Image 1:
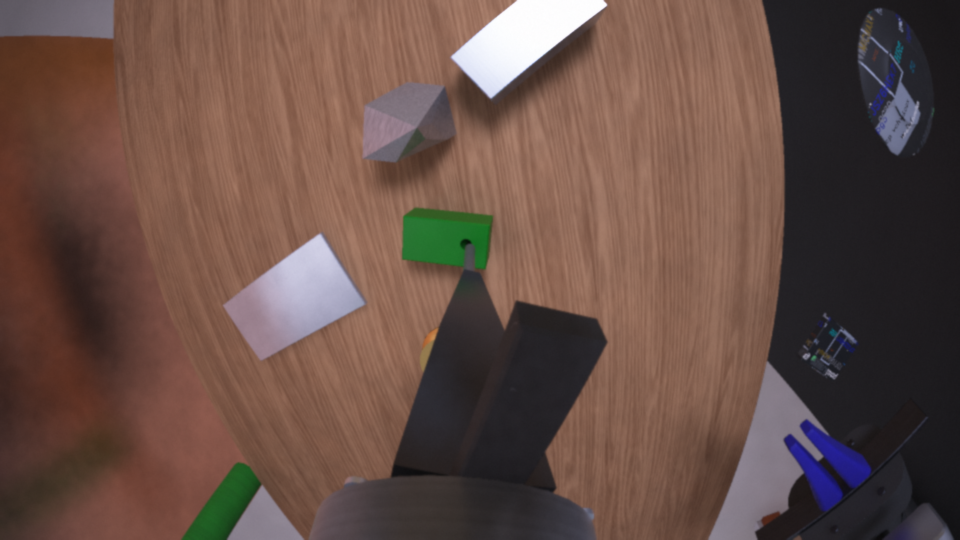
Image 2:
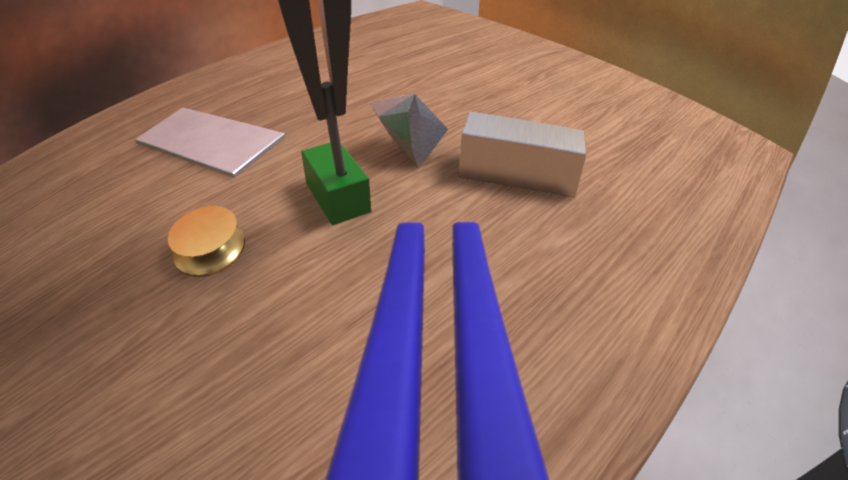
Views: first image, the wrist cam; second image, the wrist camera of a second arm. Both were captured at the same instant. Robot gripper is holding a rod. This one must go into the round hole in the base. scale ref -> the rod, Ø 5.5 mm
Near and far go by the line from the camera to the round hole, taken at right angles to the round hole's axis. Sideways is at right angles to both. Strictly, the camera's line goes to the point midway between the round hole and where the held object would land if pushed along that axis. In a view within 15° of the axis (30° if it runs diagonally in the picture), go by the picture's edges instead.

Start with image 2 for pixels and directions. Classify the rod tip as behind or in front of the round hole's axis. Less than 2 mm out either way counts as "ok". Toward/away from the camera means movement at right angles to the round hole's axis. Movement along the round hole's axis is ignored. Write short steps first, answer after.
Image 2: tip at (340, 172), round hole at (341, 173)
Image 1: tip at (470, 248), round hole at (465, 244)
Let g be the gap along the axis, d the offset away from image 2's camera, and s the offset to the right in image 2
s ≈ -0.4 mm
In image 2 it looks 0.4 mm out along the axis: 0.82 g + 0.57 d = 0.4
In image 1 it looks 3.0 mm across the axis (right is positive): -1.0 d - 0.05 s = 3.0
Solving: g = 2.6 mm, d = -3.0 mm
=> in front
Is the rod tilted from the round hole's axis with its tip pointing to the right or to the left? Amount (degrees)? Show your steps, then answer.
Tip at (340, 172)
50 mm back along its center line: (328, 99)
If it were straight, that would be at (332, 92)
The difference has a component of 5.0 px to the left
At about 2.0 px/mm, that's 5.0 / 2.0 = 2.5 mm
Its tail end leans asin(2.5 / 50) = 3° that way, so its tip points to the right
=> right, 3 deg
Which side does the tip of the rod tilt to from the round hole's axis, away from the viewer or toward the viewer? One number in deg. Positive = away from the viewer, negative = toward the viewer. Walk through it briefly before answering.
Tip at (340, 172)
50 mm back along its center line: (328, 99)
If it were straight, that would be at (332, 92)
The difference has a component of 5.7 px toward the viewer
At about 0.86 px/mm, that's 5.7 / 0.86 = 6.6 mm
Its tail end leans asin(6.6 / 50) = 8° that way, so its tip points away from the viewer
=> 8
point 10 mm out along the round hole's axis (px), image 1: (463, 249)
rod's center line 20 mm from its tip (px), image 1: (469, 264)
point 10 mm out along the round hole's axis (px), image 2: (339, 158)
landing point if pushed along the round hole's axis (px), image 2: (341, 176)
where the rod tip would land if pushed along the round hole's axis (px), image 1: (470, 247)
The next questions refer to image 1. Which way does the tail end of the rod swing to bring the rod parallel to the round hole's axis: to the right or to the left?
left
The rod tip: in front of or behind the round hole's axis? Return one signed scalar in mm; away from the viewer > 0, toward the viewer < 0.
0.3
